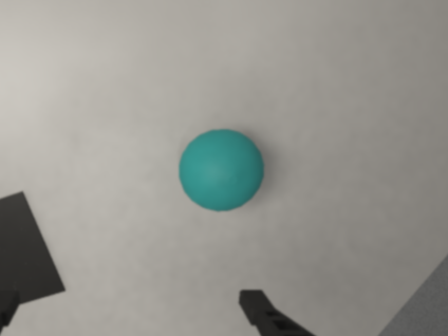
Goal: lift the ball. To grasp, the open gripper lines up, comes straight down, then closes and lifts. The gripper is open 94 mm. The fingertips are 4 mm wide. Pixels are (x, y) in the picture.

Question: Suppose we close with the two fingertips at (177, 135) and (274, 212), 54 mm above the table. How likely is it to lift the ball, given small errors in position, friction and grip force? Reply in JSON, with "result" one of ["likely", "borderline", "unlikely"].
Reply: {"result": "unlikely"}
